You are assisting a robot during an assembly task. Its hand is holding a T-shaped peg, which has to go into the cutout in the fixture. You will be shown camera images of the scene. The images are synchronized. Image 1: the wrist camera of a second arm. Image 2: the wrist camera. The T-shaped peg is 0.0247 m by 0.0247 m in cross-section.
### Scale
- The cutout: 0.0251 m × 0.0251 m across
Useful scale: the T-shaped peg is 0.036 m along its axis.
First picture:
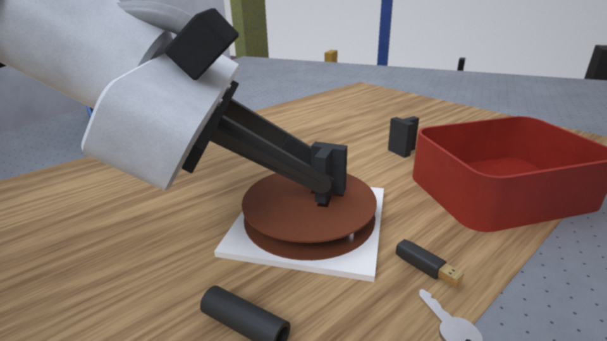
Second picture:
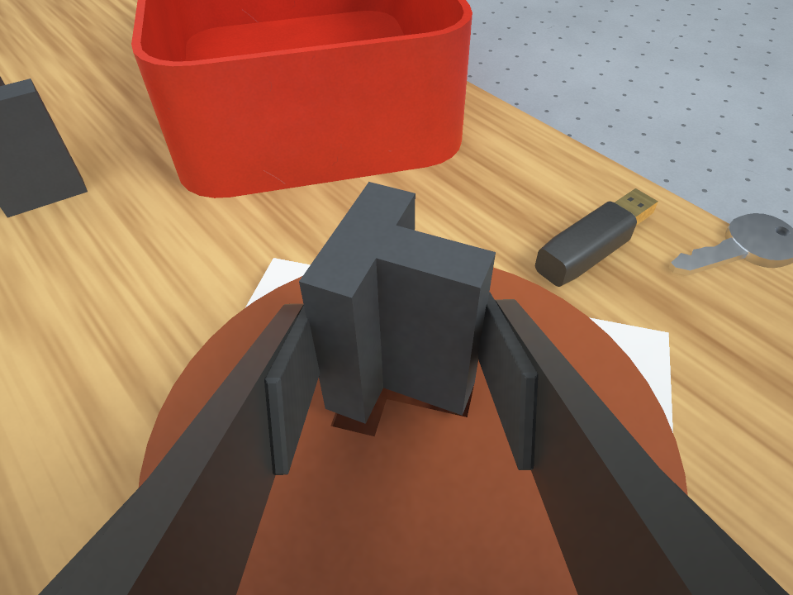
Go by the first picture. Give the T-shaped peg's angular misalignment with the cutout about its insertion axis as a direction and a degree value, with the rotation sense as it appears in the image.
clockwise 7.4 deg
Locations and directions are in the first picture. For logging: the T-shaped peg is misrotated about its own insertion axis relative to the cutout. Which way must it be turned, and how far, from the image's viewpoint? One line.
counterclockwise 7.4 degrees
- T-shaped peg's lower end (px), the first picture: (325, 194)
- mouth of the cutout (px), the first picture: (325, 197)
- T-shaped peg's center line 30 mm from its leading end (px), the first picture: (325, 158)
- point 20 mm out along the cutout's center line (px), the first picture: (325, 174)
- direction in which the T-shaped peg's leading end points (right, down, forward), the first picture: [0.02, 0.88, 0.47]
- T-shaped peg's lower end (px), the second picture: (409, 378)
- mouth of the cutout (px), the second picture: (409, 386)
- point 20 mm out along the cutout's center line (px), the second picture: (410, 324)
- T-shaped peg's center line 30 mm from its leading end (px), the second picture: (409, 275)
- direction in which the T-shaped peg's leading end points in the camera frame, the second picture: [0.01, 0.65, 0.76]
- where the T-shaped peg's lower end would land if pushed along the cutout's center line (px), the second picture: (409, 386)
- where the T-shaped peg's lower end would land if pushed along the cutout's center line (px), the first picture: (325, 197)
